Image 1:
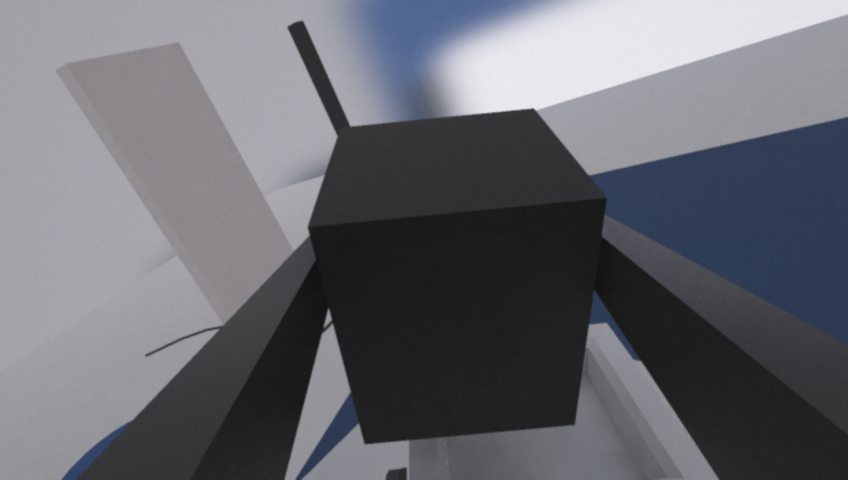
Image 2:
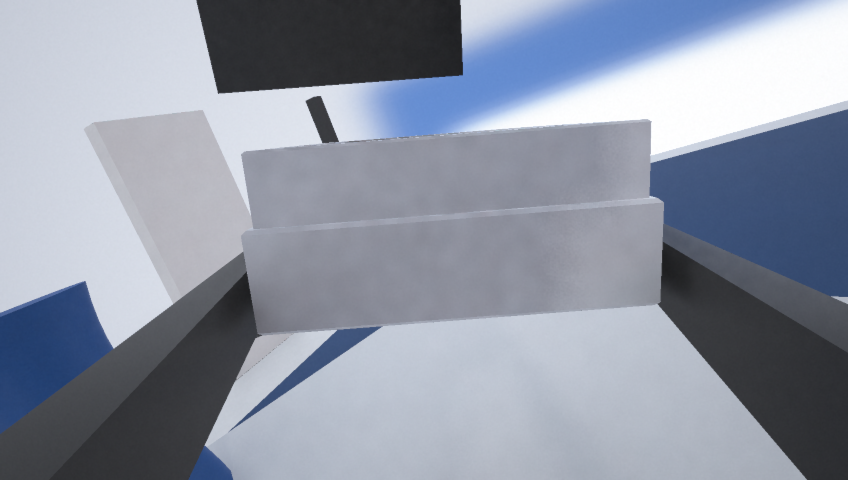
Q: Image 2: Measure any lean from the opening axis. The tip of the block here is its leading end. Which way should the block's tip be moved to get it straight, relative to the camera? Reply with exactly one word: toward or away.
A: toward

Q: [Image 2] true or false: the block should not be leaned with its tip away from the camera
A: true

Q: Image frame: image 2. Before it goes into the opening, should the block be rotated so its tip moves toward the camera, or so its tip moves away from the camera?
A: It should be rotated so its tip moves toward the camera.

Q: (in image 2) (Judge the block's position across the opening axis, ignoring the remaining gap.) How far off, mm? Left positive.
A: 16.4 mm

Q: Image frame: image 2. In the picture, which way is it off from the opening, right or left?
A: left

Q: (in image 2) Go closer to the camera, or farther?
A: Closer.
